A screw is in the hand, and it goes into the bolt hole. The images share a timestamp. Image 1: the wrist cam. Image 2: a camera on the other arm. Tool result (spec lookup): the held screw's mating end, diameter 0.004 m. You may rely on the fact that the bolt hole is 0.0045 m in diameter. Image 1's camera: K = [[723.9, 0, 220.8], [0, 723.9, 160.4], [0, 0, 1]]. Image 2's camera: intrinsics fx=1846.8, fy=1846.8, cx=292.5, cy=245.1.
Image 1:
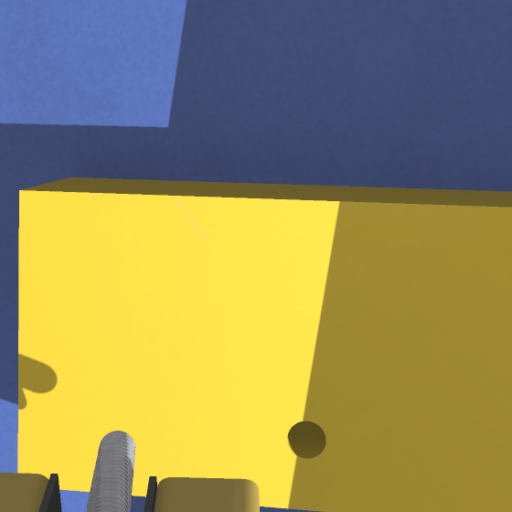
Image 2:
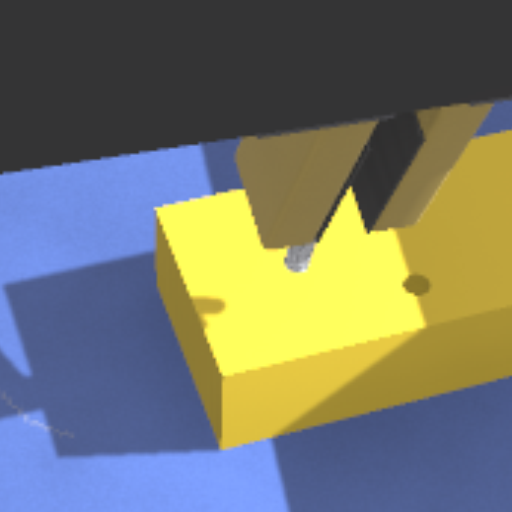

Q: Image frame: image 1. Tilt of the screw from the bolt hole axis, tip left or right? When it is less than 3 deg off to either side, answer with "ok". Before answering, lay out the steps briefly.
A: Tip at [117, 447]
10 mm back along its center line: [110, 496]
If it were straight, that would be at [89, 495]
The difference has a component of 19.8 px right
At about 10.58 px/mm, that's 19.8 / 10.58 = 1.9 mm
Its rear end leans asin(1.9 / 10) = 11° that way, so its tip points left
Final answer: Left
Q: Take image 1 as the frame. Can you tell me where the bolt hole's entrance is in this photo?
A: [306, 439]
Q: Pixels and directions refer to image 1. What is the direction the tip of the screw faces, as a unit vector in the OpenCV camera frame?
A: [-0.08, -0.07, 0.99]
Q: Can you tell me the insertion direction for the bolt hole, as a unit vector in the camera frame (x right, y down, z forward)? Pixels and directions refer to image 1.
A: [0.12, -0.06, 0.99]
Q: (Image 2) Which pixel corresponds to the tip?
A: [295, 264]
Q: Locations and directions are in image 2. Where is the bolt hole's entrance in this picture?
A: [416, 284]
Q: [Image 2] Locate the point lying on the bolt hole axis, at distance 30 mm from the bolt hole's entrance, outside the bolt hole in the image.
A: [435, 152]
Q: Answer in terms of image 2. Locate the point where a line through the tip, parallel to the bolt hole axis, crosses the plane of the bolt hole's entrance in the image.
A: [293, 304]
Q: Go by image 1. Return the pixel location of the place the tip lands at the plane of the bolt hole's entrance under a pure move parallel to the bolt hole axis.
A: [137, 411]
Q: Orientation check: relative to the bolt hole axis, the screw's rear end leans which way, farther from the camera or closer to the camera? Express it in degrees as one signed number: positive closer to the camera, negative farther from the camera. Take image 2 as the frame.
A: -5
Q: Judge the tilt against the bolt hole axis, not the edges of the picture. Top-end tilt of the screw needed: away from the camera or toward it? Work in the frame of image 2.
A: The top end needs tilting 5° toward the camera.
